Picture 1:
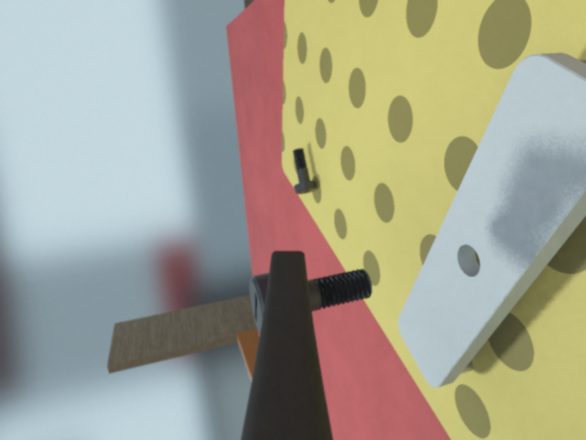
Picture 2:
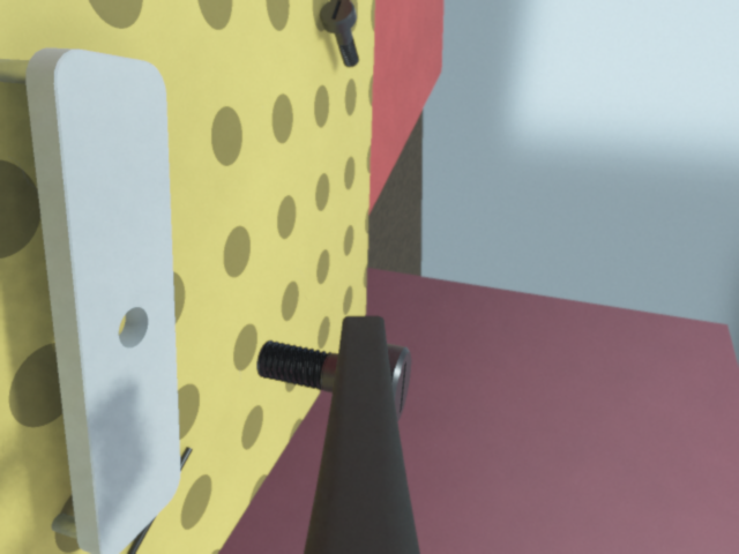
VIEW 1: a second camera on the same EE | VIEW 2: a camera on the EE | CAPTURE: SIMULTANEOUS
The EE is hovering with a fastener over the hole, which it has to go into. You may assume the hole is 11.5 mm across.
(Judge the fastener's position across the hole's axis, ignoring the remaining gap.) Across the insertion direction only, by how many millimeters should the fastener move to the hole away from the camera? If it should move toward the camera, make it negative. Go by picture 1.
+0.7 mm
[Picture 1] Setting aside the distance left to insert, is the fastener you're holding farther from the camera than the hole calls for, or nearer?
Nearer
